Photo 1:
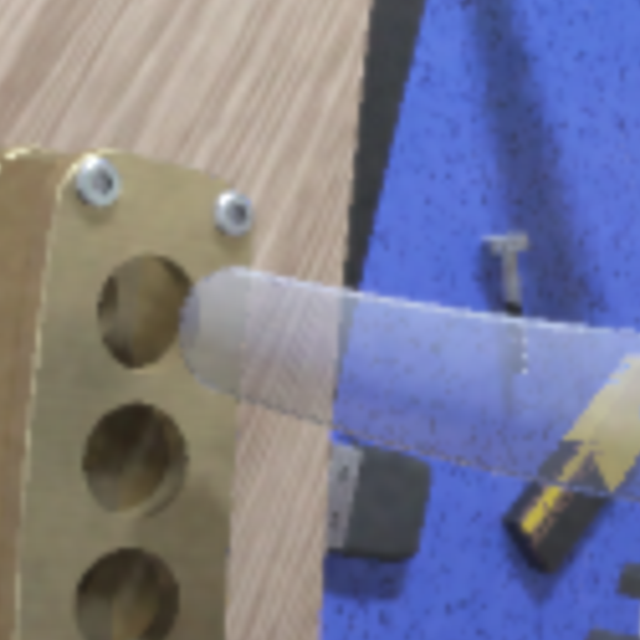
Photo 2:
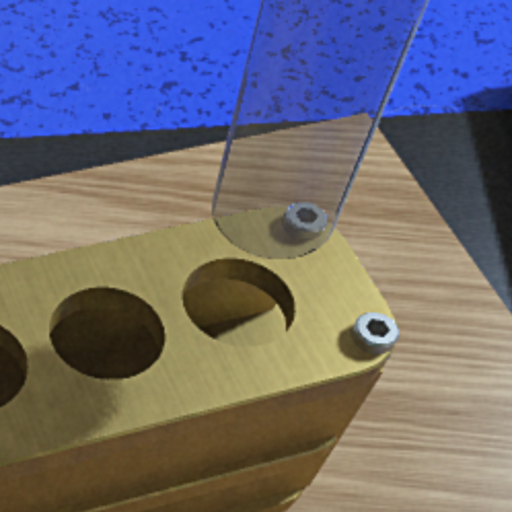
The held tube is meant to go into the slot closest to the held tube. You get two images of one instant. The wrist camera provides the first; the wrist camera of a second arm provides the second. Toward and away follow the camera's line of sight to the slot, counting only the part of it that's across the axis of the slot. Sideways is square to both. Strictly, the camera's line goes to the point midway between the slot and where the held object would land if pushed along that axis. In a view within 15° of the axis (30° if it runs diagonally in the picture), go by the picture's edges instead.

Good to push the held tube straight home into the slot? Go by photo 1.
Not yet. Tilt the held tube's rear end 3.8° toward the top of the picture, pivoting on its tip. Then guide it straight in.
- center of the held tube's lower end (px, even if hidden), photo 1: (227, 329)
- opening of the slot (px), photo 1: (150, 314)
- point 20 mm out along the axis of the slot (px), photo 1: (239, 331)
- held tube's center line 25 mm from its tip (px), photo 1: (367, 365)
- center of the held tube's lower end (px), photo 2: (271, 215)
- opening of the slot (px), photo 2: (238, 301)
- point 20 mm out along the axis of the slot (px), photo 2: (276, 202)
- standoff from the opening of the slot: 17.6 mm
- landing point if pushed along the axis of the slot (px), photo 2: (238, 301)
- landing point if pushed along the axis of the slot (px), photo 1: (150, 314)
